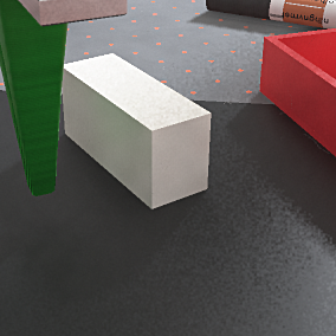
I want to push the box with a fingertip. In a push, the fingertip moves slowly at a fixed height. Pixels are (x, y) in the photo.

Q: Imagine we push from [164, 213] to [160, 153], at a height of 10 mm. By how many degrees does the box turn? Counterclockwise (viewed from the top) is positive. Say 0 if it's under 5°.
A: 10
